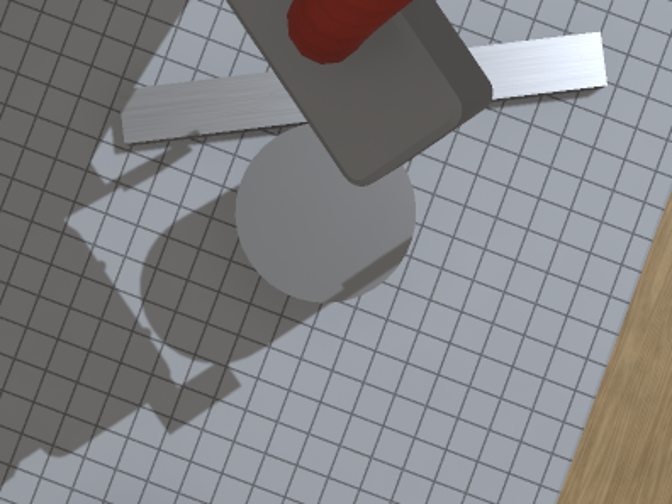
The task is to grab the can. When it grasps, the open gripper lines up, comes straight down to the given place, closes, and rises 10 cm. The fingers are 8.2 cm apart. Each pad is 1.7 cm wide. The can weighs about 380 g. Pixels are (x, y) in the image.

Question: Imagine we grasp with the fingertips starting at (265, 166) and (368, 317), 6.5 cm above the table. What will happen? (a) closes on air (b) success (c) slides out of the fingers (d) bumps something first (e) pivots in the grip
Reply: d
